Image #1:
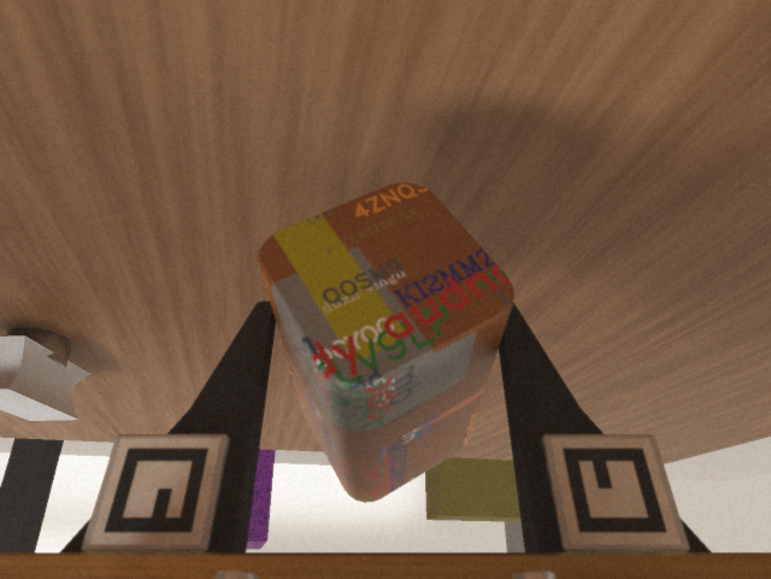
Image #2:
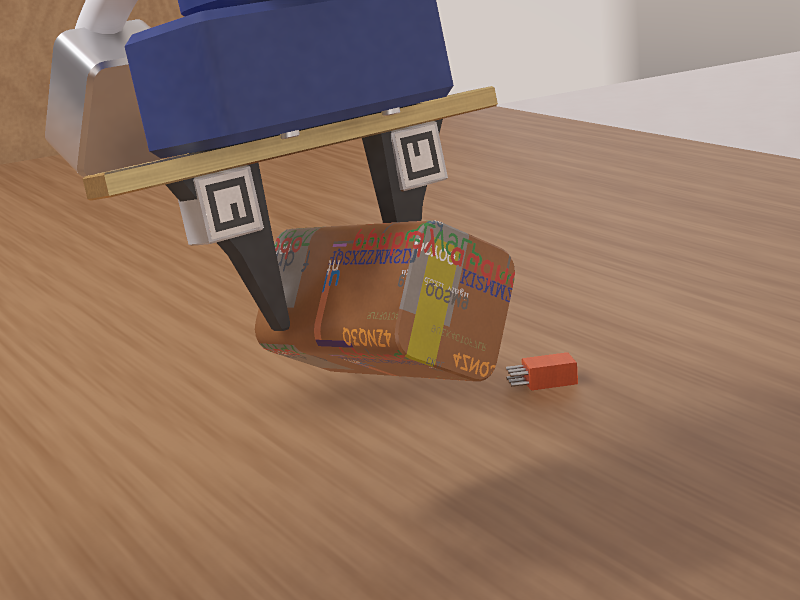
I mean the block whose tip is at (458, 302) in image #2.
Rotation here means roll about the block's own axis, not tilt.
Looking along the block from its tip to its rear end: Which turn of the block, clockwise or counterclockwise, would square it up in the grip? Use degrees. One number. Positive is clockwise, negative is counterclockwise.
-31
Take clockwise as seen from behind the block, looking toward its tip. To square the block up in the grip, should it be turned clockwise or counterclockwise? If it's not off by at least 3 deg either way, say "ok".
Clockwise
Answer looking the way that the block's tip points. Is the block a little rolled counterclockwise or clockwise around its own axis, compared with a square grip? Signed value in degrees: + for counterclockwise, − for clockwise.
31
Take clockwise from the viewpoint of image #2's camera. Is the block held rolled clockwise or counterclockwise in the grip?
Clockwise
